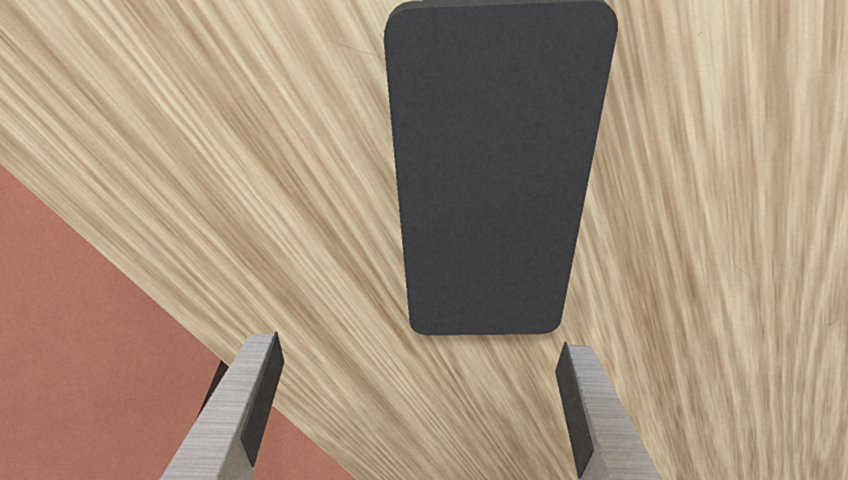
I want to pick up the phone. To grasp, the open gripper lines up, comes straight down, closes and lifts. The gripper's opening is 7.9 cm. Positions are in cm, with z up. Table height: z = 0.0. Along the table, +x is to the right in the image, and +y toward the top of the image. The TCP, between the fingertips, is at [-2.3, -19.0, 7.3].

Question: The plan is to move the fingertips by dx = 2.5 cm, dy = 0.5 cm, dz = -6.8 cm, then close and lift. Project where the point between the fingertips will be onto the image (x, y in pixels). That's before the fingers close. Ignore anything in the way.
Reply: [491, 201]

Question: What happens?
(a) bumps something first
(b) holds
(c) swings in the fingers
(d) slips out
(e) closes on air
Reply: b
